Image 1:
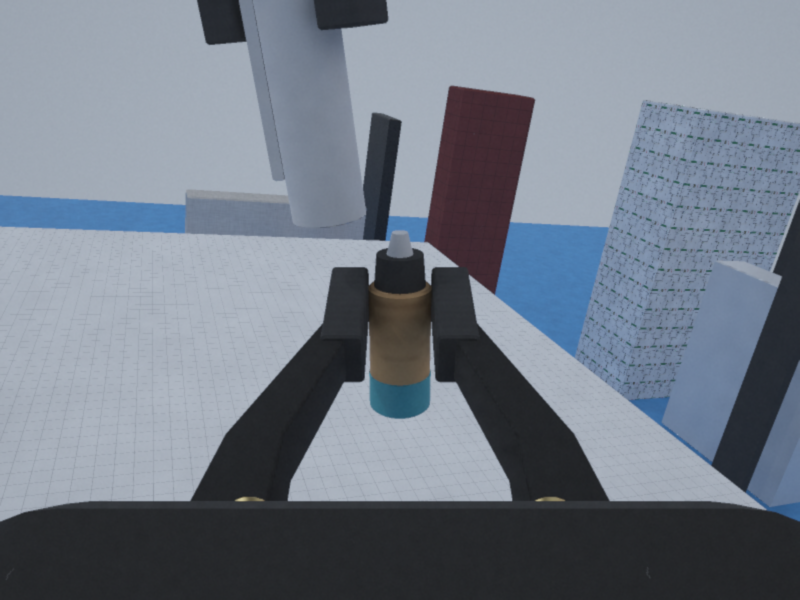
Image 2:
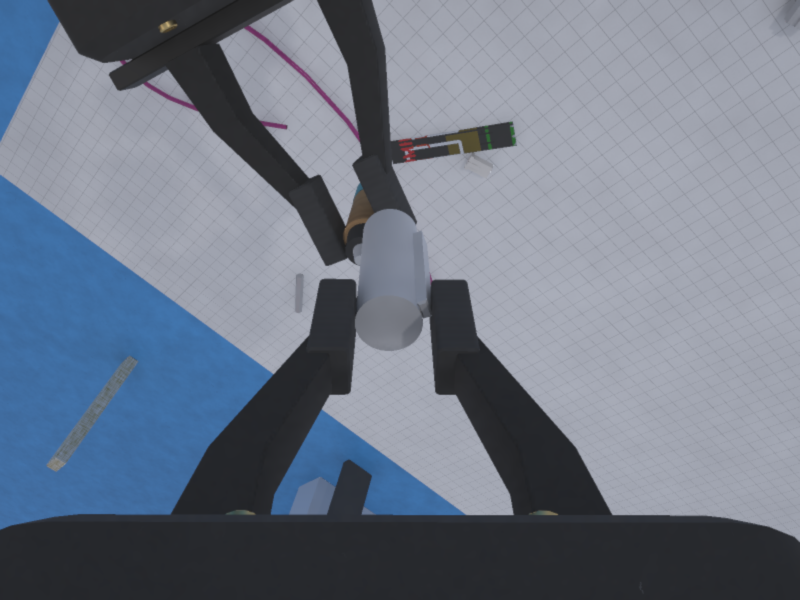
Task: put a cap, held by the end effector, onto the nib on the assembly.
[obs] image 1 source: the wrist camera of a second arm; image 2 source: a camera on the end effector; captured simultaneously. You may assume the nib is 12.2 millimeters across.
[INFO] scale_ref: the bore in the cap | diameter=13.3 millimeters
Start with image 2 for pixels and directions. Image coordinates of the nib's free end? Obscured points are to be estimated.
(360, 260)
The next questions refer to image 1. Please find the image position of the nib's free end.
(399, 232)
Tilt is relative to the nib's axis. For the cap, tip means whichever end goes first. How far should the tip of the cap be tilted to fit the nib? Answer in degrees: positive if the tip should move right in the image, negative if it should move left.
-6.3°
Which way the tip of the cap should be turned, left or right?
It should be turned to the left.
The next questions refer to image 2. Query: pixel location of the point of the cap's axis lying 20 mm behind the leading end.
(389, 267)
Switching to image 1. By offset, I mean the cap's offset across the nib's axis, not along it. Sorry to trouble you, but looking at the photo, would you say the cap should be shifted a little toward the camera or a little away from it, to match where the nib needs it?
away
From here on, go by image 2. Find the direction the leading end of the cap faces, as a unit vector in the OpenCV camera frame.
[-0.01, -0.55, 0.84]
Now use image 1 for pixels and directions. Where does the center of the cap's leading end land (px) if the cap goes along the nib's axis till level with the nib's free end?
(330, 241)
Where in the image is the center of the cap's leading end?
(329, 217)
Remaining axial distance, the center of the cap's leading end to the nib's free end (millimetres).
5.3 mm
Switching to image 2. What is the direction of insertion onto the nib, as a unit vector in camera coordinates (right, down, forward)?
[0.08, -0.60, 0.80]
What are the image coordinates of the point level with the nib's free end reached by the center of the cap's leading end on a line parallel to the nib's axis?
(392, 224)
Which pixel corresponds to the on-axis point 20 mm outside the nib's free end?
(350, 298)
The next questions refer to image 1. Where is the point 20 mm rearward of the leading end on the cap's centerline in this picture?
(314, 121)
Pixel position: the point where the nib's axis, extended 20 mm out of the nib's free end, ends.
(399, 142)
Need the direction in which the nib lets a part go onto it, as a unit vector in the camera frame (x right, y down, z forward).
[0.00, 0.93, 0.37]
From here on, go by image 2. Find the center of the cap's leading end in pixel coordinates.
(390, 233)
